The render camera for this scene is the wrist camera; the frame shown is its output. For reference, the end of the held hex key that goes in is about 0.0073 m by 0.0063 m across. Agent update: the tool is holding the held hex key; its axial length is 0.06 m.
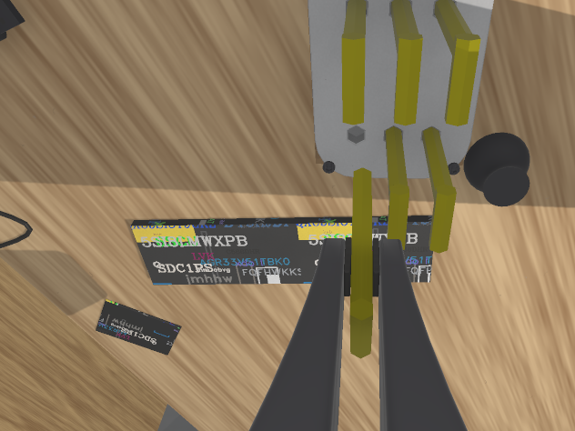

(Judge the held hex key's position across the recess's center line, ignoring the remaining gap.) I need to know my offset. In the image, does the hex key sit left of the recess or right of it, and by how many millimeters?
Right of it, 3 mm
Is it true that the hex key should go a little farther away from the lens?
Yes
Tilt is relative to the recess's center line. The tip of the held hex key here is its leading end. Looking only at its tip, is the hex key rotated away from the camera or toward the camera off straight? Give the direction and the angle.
Toward the camera, 14°
